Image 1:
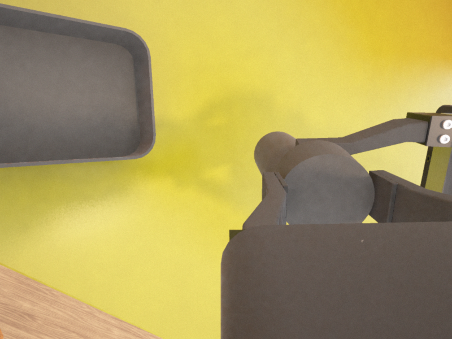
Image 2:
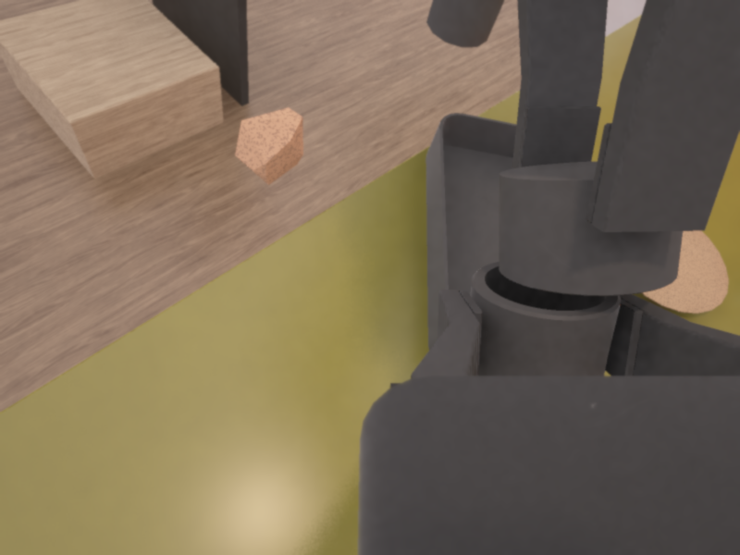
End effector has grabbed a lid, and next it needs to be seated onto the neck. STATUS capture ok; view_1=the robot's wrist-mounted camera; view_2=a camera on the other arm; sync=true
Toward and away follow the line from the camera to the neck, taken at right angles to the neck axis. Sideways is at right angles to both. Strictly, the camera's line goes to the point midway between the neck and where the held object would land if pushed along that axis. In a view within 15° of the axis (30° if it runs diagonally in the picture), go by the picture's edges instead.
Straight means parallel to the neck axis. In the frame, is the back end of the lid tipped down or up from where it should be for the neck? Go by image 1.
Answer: down
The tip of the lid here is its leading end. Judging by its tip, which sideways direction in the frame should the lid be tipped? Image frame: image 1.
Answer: Left
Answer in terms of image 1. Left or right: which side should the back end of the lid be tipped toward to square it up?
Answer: Right
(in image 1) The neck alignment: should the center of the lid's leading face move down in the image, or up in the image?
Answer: down
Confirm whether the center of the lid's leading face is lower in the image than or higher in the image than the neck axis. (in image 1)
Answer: higher
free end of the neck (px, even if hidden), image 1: x=310, y=192
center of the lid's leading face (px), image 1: x=314, y=178
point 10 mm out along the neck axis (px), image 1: x=316, y=197
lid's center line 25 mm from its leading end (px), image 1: x=324, y=195
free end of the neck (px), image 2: x=543, y=284
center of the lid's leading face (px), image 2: x=581, y=268
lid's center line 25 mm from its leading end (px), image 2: x=587, y=181
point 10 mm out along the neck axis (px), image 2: x=548, y=252
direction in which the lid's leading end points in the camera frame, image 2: [0.08, 0.95, 0.29]
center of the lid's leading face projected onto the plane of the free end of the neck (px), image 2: x=578, y=283
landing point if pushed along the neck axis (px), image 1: x=312, y=175
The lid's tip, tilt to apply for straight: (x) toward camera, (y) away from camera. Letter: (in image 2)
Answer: y
